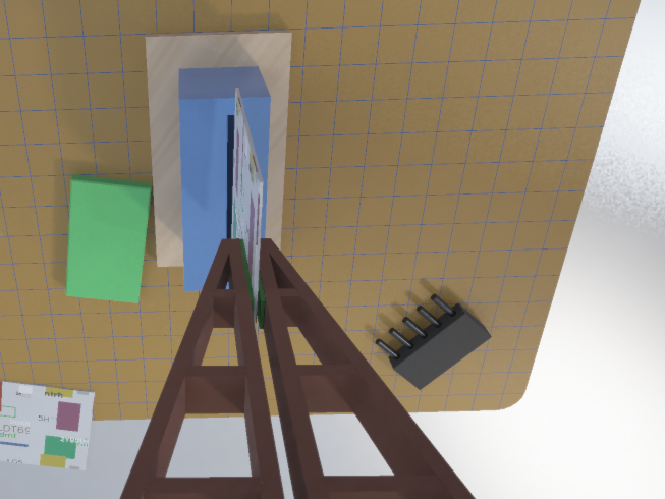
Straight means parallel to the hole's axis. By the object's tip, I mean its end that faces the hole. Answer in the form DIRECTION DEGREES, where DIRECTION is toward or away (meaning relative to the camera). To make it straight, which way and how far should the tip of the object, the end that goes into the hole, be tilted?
toward 3
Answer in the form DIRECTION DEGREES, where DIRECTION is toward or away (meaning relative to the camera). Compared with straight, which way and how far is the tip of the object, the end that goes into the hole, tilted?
away 3
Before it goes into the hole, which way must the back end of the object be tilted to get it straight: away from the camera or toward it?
The back end must be tilted 3° away from the camera.
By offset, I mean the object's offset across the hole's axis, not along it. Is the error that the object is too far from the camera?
No
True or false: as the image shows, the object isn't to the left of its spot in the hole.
True
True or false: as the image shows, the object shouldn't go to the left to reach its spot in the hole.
False
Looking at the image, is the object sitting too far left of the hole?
No
